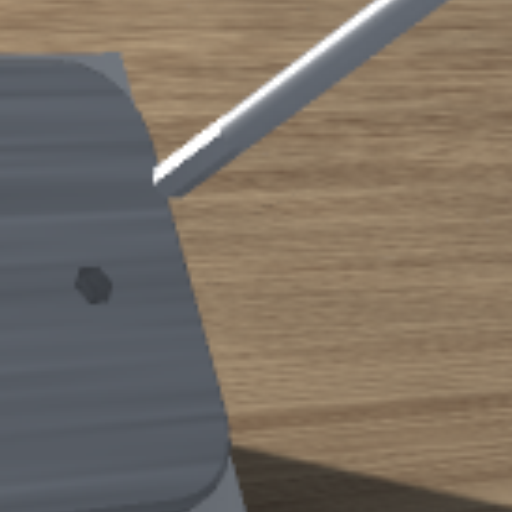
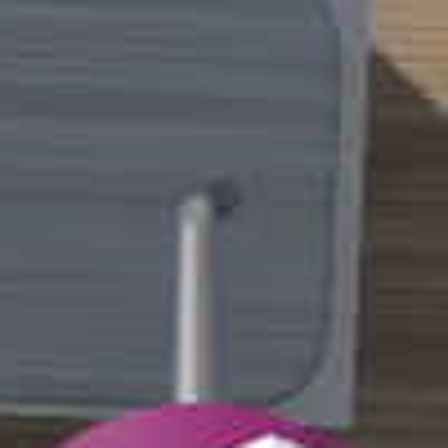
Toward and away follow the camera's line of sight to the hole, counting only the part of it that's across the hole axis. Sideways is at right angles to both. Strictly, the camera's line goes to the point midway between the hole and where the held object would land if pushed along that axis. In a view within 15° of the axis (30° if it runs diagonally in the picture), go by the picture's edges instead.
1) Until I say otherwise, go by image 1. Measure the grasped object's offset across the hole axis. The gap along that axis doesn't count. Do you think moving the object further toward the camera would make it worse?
Yes

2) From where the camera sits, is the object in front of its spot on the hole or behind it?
in front

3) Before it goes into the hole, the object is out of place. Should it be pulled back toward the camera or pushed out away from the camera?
Pushed out

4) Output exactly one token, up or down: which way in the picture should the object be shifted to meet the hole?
down
